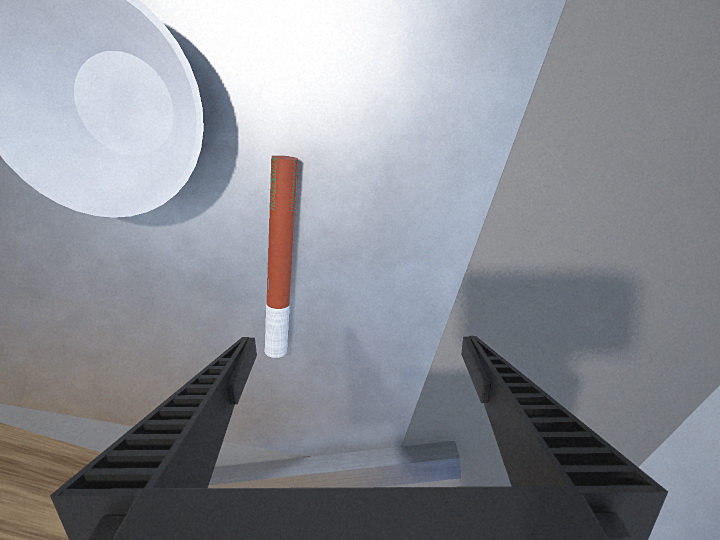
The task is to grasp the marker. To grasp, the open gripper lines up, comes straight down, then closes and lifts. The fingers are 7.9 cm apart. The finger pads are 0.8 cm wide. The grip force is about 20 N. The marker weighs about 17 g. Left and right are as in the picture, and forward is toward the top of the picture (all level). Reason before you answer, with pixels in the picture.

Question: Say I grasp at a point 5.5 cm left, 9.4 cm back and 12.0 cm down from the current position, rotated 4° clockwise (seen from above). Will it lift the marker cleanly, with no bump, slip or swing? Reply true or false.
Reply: Open fingertips: (232, 358) and (337, 364)
Their height above the table: 0.7 cm
Way in: clear.
Between the pads: nothing. They close 0.5 cm to the side of it.
Answer: false
